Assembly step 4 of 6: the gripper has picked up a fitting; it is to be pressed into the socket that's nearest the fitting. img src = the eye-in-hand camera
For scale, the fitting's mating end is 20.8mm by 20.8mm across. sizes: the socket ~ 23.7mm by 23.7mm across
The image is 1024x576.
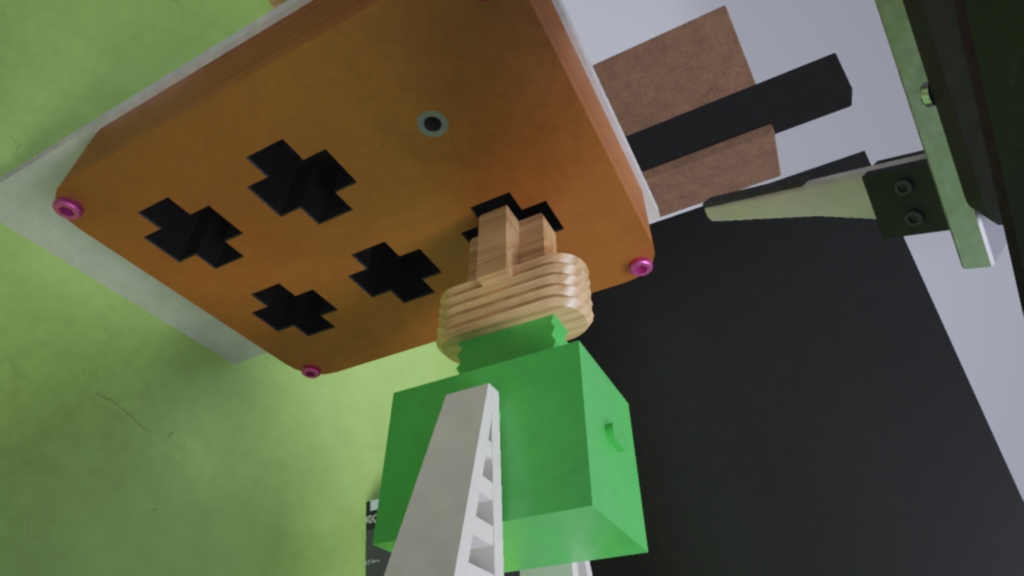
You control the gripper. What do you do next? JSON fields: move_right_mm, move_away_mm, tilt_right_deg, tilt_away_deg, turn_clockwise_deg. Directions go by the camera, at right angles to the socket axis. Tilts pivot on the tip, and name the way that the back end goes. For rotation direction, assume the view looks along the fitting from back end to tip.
{"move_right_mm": 0.0, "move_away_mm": 0.0, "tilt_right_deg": 0, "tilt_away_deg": 0, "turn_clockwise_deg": 0}
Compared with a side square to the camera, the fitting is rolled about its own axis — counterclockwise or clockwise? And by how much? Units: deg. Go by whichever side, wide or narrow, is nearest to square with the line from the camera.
Counterclockwise, 28°
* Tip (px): [512, 234]
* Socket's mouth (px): [512, 231]
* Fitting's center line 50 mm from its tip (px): [512, 410]
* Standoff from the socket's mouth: 1.4 mm
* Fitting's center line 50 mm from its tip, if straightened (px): [512, 410]
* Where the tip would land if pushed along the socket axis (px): [512, 231]
